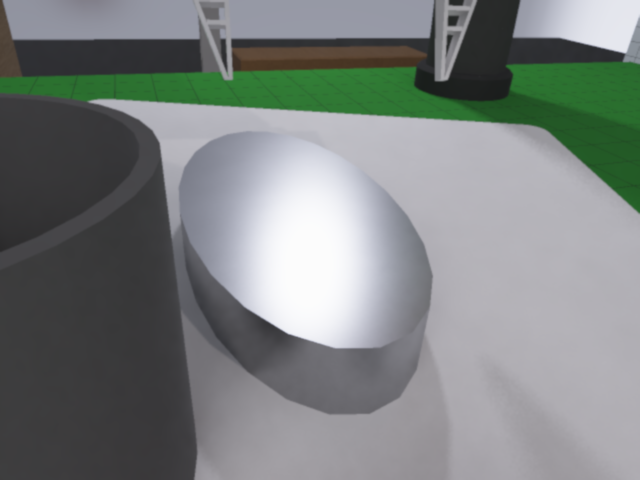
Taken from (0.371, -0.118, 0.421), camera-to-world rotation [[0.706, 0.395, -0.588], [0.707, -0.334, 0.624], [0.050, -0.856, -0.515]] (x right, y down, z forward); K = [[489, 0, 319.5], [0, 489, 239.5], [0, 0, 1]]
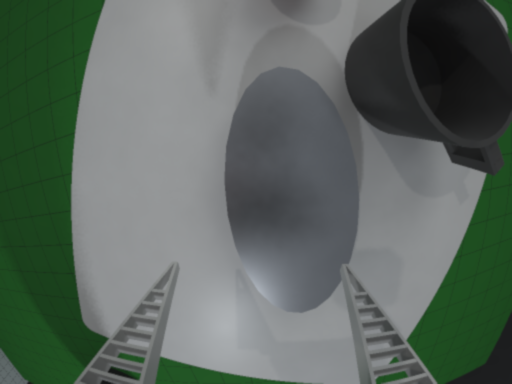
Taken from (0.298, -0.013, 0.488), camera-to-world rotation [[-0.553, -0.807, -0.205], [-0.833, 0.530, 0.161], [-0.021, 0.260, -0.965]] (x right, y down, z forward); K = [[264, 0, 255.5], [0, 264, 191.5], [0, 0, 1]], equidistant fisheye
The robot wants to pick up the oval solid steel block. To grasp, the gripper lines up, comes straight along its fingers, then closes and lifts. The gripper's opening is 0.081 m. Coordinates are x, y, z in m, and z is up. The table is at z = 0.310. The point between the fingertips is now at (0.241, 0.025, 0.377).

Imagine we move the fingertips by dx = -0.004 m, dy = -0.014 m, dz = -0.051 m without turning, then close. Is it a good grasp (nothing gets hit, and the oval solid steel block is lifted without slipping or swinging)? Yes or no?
No

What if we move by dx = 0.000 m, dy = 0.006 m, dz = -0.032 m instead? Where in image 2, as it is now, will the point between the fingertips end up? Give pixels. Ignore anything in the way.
(252, 244)

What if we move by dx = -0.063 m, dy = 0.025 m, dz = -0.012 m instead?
(280, 342)

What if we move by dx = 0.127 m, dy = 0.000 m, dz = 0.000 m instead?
(109, 51)

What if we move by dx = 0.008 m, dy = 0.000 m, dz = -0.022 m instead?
(252, 237)
